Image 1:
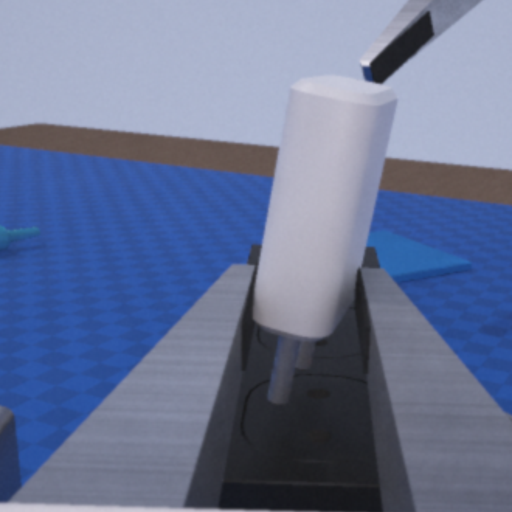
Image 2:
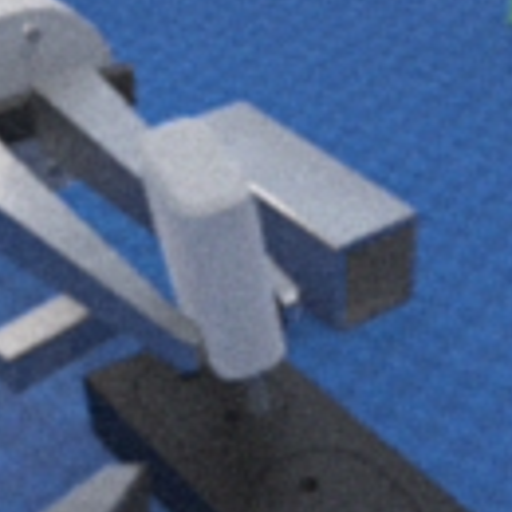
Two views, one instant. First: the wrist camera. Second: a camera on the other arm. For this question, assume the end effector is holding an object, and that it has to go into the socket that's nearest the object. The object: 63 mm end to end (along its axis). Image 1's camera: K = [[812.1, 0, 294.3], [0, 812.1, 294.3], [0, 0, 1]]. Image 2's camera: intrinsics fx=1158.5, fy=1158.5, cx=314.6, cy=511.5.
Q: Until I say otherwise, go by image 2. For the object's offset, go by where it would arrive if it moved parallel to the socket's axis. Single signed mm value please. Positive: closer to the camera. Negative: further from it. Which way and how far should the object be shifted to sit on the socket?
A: -1
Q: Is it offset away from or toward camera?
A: Toward
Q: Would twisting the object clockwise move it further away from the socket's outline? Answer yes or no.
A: Yes
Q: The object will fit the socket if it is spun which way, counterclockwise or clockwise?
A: counterclockwise
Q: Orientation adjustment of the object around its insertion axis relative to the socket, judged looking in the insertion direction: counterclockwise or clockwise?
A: counterclockwise
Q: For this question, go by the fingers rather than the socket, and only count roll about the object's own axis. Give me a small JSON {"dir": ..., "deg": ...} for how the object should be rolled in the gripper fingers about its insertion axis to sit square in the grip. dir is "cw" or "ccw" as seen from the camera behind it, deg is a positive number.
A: {"dir": "ccw", "deg": 14}
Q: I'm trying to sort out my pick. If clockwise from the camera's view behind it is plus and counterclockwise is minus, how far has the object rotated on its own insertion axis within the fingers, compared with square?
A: 14°
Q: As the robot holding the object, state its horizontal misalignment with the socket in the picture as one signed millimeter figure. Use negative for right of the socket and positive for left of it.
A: -8 mm
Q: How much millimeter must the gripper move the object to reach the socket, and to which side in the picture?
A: 8 mm to the left
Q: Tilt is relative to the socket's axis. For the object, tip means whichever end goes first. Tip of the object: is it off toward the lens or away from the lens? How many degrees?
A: Away from the lens, 5°
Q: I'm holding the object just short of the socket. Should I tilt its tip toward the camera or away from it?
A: Toward the camera.
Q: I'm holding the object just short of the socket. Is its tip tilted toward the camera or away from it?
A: Away from the camera.
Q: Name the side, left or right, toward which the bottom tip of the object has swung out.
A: right
